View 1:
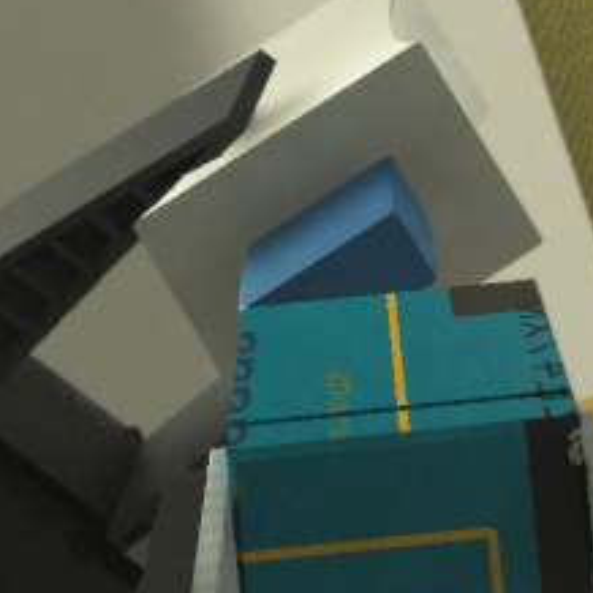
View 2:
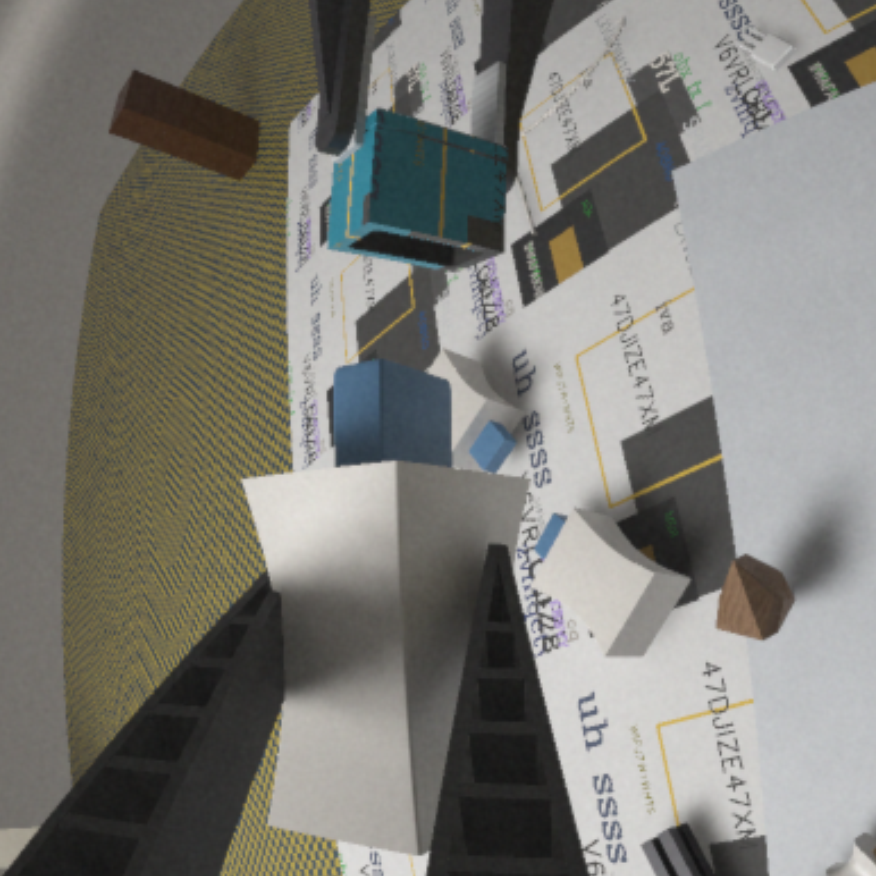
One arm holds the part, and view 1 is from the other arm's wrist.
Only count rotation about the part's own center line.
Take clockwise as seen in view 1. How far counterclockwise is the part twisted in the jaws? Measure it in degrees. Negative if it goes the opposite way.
-21
